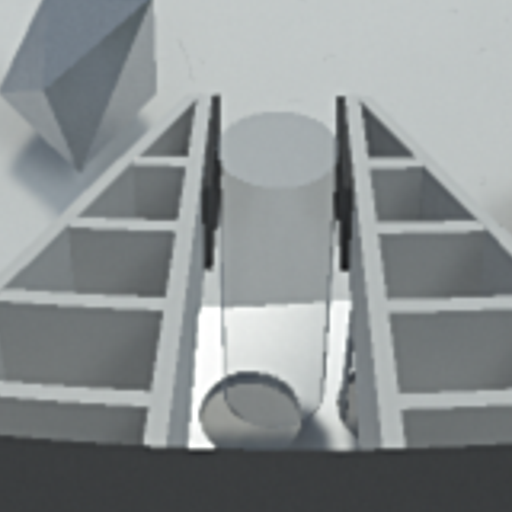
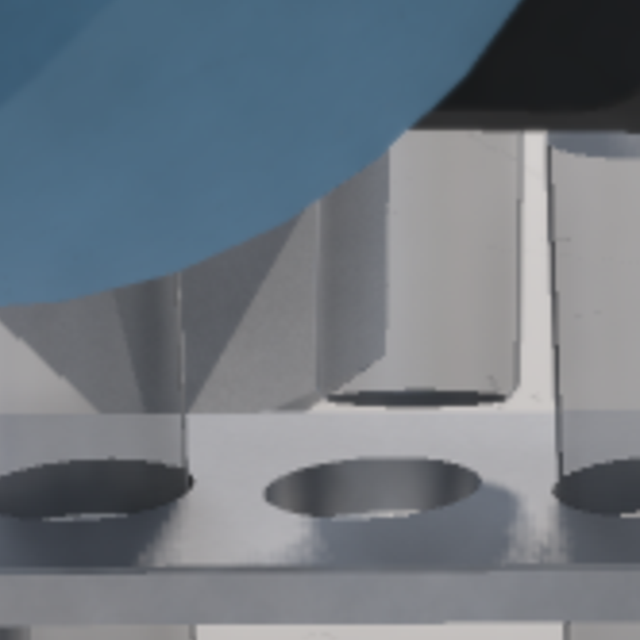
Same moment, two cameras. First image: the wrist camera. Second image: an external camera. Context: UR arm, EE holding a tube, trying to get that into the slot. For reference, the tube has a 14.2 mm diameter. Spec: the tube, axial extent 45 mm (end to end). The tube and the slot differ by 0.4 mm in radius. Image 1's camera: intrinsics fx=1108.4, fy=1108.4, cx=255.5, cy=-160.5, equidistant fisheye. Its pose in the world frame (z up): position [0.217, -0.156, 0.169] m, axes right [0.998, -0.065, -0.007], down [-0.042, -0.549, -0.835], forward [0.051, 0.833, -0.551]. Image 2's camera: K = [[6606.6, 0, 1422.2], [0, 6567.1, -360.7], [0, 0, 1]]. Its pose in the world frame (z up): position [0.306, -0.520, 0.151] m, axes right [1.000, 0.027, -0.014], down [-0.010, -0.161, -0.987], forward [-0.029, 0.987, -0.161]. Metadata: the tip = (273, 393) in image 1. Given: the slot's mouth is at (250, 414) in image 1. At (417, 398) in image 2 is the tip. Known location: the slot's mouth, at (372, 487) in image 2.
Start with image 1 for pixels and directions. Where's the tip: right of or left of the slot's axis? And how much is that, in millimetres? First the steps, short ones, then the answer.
Tip at (273, 393), slot at (250, 414)
Gap along the axis ≈ 6.4 mm
Pushed straight in, it lands at (273, 413)
Its miss has a component of 23.3 px right
Scale that way ≈ 6.95 px/mm
Offset = 23.3 / 6.95 = 3.4 mm
Answer: 3.4 mm right
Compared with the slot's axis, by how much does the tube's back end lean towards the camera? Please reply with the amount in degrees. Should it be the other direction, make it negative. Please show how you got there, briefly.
Tip at (273, 393)
30 mm back along its center line: (276, 244)
If it were straight, that would be at (275, 277)
The difference has a component of 36.0 px away from the camera
At about 6.64 px/mm, that's 36.0 / 6.64 = 5.4 mm
Its back end leans asin(5.4 / 30) = 10° that way, so its tip points towards the camera
Answer: -10
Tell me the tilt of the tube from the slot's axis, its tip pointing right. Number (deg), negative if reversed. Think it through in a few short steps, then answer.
Tip at (273, 393)
30 mm back along its center line: (276, 244)
If it were straight, that would be at (275, 277)
The difference has a component of 2.2 px right
At about 8.28 px/mm, that's 2.2 / 8.28 = 0.3 mm
Its back end leans asin(0.3 / 30) = 1° that way, so its tip points left
Answer: -1
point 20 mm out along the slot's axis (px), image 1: (248, 346)
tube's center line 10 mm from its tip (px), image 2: (419, 254)
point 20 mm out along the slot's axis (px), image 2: (361, 207)
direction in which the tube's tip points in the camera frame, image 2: [-0.01, 1.00, -0.02]
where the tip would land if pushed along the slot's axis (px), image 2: (420, 487)
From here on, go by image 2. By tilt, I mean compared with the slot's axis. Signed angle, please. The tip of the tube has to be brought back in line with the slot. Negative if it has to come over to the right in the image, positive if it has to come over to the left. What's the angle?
-3°
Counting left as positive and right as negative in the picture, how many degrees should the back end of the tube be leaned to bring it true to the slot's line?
3°
